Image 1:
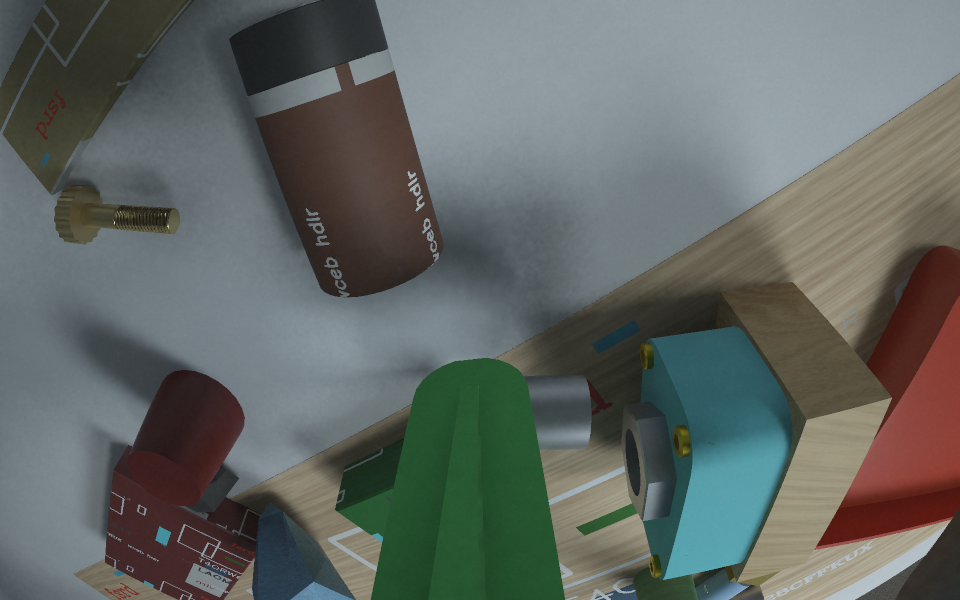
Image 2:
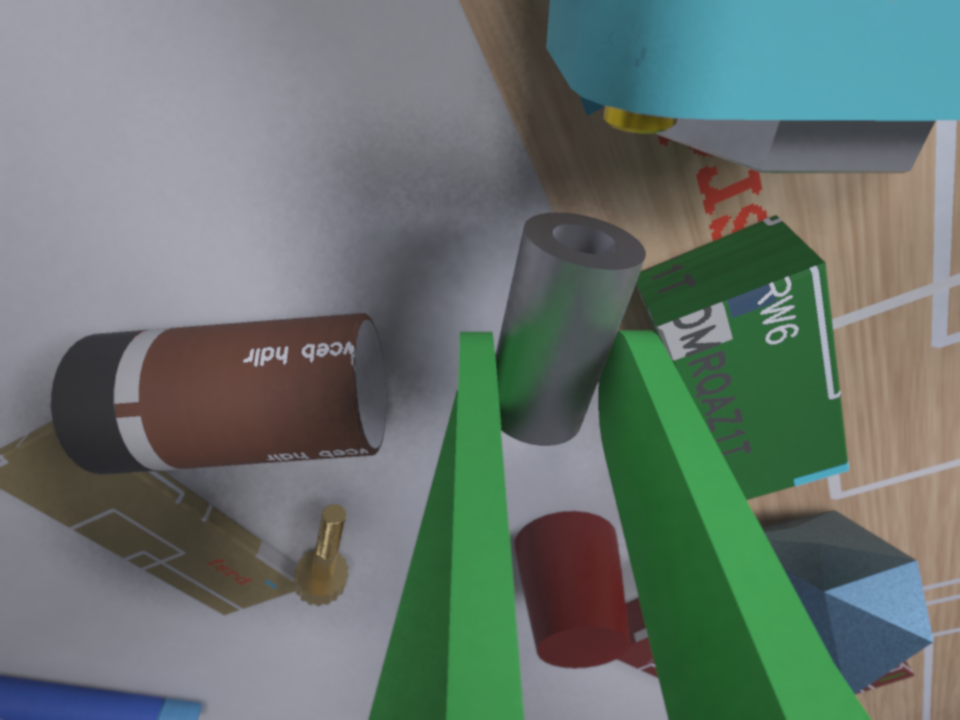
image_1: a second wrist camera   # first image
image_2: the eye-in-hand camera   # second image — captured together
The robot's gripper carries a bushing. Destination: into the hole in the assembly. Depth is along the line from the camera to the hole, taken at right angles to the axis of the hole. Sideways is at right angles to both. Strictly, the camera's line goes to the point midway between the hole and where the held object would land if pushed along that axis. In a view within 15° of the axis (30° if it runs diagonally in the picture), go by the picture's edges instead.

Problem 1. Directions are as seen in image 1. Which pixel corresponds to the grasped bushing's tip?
[582, 411]

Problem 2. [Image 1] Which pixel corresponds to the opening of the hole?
[632, 462]

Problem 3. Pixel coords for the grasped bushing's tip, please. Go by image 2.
[584, 238]

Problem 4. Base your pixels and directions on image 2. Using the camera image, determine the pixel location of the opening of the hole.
[777, 134]

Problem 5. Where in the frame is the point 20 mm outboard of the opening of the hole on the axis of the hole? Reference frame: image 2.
[725, 288]

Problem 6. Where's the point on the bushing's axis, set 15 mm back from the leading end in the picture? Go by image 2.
[555, 337]

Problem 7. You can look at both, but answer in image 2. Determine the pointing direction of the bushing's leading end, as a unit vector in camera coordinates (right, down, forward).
[0.16, -0.78, -0.60]

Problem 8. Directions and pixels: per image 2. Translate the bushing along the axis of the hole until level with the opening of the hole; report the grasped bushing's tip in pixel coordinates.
[599, 138]

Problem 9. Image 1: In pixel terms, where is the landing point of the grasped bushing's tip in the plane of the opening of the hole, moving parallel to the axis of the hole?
[639, 403]

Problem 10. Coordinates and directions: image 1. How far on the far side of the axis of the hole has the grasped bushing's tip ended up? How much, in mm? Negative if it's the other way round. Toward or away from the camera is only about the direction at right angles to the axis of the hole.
-16.2

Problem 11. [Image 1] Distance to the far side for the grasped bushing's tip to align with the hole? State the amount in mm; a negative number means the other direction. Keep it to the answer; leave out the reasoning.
16.2

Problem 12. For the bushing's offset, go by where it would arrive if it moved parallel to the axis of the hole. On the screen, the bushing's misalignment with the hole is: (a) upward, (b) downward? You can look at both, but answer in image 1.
(a) upward

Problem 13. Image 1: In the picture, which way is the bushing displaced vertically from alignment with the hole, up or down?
Up

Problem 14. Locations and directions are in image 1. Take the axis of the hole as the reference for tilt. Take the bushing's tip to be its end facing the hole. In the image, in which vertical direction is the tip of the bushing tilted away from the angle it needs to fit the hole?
Down

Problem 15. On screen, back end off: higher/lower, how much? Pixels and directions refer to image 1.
Higher, 5°

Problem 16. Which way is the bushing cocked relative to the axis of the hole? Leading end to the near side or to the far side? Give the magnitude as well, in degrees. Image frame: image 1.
7 deg to the far side
